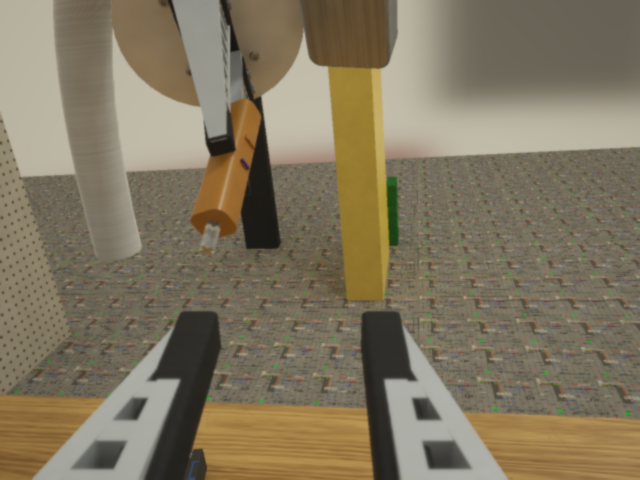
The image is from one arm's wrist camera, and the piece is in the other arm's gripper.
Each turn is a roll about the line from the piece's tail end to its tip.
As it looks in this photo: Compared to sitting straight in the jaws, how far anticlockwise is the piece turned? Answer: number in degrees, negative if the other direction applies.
18.0
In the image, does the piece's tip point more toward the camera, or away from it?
Toward
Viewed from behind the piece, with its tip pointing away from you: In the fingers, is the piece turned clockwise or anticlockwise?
Clockwise
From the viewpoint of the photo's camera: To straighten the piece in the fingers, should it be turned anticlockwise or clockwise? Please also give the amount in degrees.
Clockwise, 18.0°
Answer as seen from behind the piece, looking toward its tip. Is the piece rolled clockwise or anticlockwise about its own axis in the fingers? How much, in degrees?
Clockwise, 18.0°
